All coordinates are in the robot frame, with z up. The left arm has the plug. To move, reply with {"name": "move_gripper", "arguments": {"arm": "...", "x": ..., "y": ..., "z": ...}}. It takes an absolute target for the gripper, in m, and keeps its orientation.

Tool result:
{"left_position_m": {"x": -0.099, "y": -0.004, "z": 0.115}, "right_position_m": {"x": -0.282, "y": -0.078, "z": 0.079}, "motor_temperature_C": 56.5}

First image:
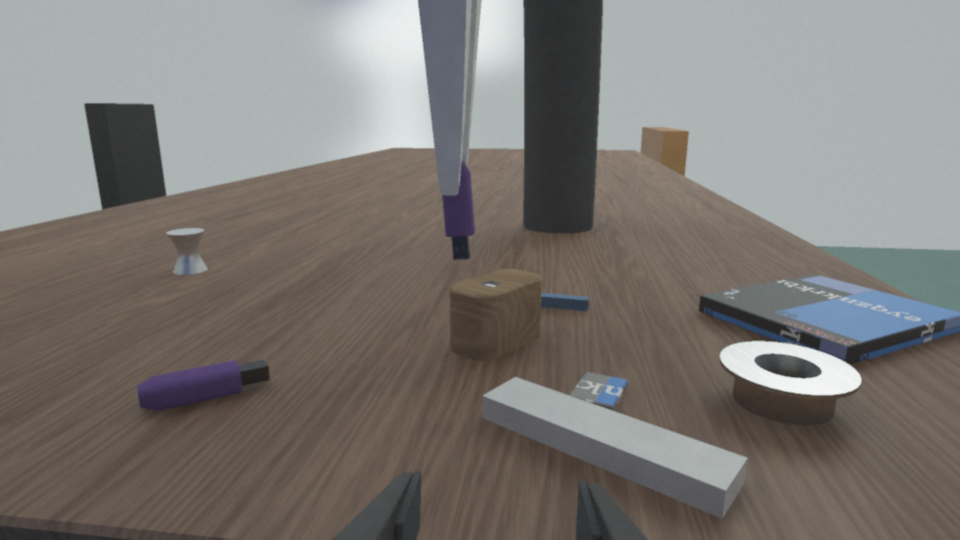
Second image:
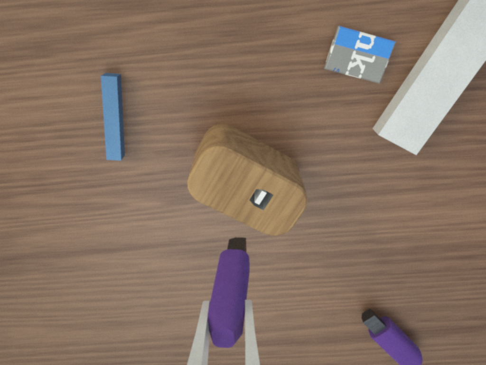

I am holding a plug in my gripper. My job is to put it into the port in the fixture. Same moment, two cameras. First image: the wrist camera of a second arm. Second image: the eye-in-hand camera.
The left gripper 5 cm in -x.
{"name": "move_gripper", "arguments": {"arm": "left", "x": -0.149, "y": -0.004, "z": 0.115}}
